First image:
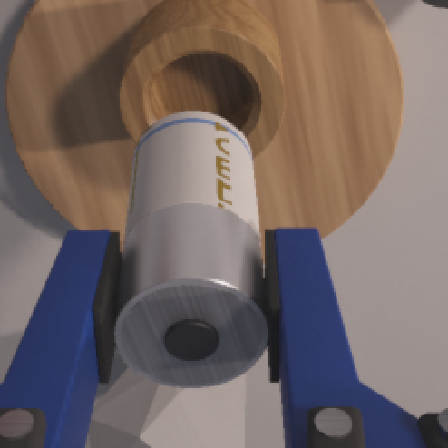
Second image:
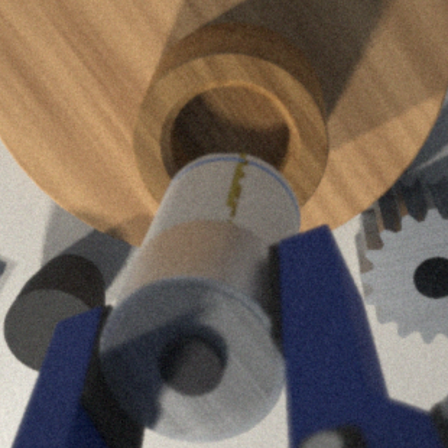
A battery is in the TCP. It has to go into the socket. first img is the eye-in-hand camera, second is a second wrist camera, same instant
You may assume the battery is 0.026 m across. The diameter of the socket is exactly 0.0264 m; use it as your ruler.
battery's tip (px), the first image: [192, 160]
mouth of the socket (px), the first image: [201, 103]
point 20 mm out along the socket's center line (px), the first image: [198, 145]
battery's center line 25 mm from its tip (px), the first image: [192, 236]
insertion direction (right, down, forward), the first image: [0.02, -0.45, 0.89]
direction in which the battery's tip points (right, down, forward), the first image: [-0.02, -0.50, 0.87]
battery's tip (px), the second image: [231, 217]
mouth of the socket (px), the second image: [229, 146]
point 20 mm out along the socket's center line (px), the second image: [224, 184]
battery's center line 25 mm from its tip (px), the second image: [214, 279]
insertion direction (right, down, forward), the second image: [0.05, -0.31, 0.95]
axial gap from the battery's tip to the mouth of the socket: 0.0304 m
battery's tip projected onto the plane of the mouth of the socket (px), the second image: [238, 155]
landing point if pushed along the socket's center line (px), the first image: [198, 95]

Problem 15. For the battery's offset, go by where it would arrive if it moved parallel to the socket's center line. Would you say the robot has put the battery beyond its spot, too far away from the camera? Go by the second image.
Yes

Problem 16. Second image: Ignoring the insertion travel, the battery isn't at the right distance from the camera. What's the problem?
It's too far from the camera.

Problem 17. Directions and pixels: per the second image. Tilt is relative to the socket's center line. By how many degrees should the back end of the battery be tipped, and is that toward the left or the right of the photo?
3.5°, toward the right.

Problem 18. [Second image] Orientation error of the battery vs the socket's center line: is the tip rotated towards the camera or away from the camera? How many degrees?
1.6 degrees away
